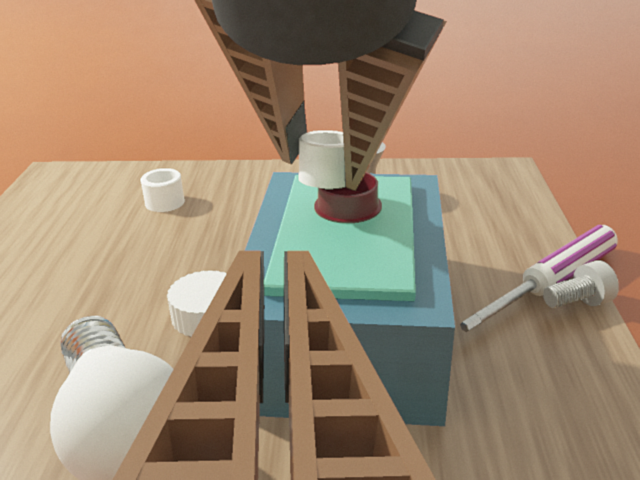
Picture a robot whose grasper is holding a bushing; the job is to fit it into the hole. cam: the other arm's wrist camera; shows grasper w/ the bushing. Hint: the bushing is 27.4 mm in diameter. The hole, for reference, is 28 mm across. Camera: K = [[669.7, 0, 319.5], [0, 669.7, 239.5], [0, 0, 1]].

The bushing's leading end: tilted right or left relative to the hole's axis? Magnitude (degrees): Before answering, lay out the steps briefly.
Leading end at [326, 178]
20 mm back along its center line: [328, 139]
If it were straight, that would be at [325, 140]
The difference has a component of 2.3 px right
At about 2.1 px/mm, that's 2.3 / 2.1 = 1.1 mm
Its rear end leans asin(1.1 / 20) = 3° that way, so its leading end points left
So: 3 deg left
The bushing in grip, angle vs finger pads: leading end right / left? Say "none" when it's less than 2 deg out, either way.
Right
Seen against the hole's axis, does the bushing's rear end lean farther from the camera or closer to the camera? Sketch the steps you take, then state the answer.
Leading end at [326, 178]
20 mm back along its center line: [328, 139]
If it were straight, that would be at [325, 140]
The difference has a component of 2.0 px farther from the camera
At about 0.82 px/mm, that's 2.0 / 0.82 = 2.4 mm
Its rear end leans asin(2.4 / 20) = 7° that way, so its leading end points closer to the camera
So: Farther
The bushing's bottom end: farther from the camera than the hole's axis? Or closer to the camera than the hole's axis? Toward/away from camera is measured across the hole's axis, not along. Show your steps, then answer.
Leading end at [326, 178], hole at [347, 182]
Gap along the axis ≈ 3.2 mm
Pushed straight in, it lands at [326, 184]
Its miss has a component of 1.9 px closer to the camera
Scale that way ≈ 0.9 px/mm
Offset = 1.9 / 0.9 = 2.1 mm
So: Closer
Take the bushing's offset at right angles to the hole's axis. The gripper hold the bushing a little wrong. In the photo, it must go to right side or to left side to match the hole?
Right side
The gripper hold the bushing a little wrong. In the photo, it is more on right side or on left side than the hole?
Left side
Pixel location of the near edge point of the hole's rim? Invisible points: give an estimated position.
[348, 195]
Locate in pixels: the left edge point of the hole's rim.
[319, 182]
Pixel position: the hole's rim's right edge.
[376, 181]
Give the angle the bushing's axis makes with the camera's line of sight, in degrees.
71
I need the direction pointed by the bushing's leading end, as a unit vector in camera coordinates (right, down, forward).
[-0.03, 0.91, 0.41]
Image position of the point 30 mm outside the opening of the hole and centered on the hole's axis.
[347, 125]
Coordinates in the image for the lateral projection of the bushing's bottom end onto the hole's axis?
[347, 176]
